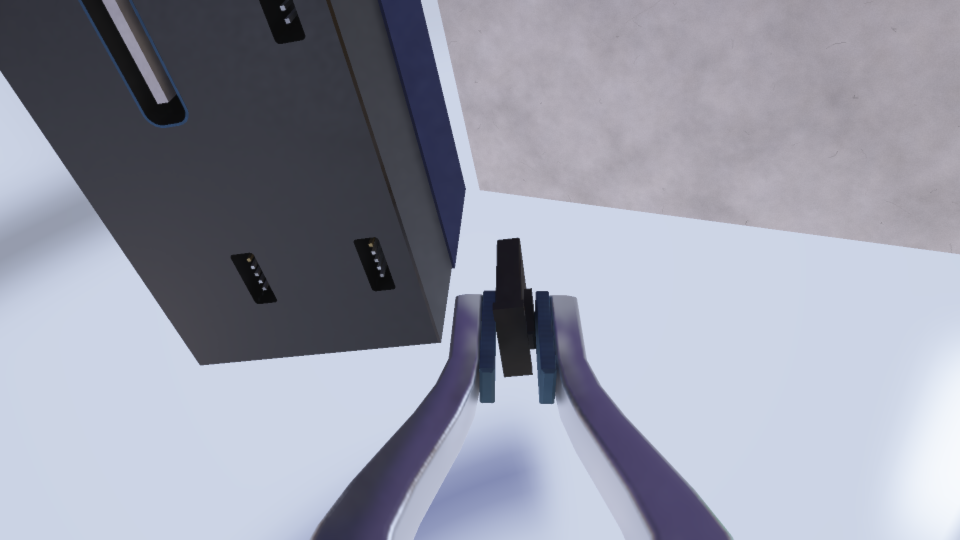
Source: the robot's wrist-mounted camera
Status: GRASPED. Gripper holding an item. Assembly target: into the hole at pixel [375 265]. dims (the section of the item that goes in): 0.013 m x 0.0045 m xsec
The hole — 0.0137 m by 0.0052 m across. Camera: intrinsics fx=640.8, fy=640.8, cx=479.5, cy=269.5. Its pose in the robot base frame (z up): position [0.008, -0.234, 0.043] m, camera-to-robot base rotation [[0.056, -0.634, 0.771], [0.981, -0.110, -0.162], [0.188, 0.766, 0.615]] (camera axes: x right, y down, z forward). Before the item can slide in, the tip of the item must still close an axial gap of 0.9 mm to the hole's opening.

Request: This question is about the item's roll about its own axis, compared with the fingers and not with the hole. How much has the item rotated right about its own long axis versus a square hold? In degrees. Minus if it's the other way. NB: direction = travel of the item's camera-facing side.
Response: -8
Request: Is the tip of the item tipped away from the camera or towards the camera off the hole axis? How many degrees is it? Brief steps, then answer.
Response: Tip at (512, 266)
20 mm back along its center line: (513, 328)
If it were straight, that would be at (510, 338)
The difference has a component of 10.0 px towards the camera
At about 4.17 px/mm, that's 10.0 / 4.17 = 2.4 mm
Its rear end leans asin(2.4 / 20) = 7° that way, so its tip points away from the camera
So: 7 degrees away
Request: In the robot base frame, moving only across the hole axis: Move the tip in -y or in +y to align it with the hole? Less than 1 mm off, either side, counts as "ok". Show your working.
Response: Move right ≈ -27.0 mm, along [0.00, 0.94, 0.34]
Move away from the camera ≈ 6.1 mm, along [0.00, -0.34, 0.94]
y: -27.0 × 0.94 + 6.1 × -0.34 = -27.5 mm
So: -y
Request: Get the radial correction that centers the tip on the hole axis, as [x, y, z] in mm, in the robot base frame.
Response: [0.0, -27.5, -3.5]
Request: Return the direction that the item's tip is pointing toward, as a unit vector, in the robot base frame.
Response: [0.99, -0.04, 0.11]
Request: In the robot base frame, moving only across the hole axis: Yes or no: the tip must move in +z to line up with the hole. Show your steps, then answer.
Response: Move right ≈ -27.0 mm, along [0.00, 0.94, 0.34]
Move away from the camera ≈ 6.1 mm, along [0.00, -0.34, 0.94]
z: -27.0 × 0.34 + 6.1 × 0.94 = -3.4 mm
So: no
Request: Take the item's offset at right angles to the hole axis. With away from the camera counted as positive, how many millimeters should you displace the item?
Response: 6.1 mm
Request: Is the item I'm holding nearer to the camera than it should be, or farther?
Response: It's nearer than it should be.
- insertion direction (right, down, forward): [0.06, -0.63, 0.77]
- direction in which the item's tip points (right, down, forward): [0.03, -0.54, 0.84]
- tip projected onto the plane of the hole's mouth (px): (512, 263)
